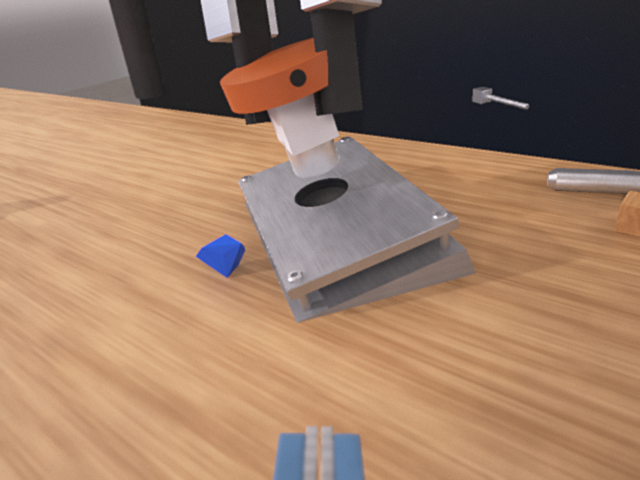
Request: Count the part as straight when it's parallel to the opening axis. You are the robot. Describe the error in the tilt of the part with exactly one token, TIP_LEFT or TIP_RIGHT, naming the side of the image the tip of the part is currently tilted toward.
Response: TIP_RIGHT
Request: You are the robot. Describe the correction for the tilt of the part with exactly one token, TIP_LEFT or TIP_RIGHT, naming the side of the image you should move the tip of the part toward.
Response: TIP_LEFT
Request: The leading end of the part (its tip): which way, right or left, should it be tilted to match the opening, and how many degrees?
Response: Left, 3°
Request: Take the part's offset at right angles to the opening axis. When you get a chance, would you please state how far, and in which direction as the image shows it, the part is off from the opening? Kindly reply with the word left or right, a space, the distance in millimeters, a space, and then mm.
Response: right 2.2 mm
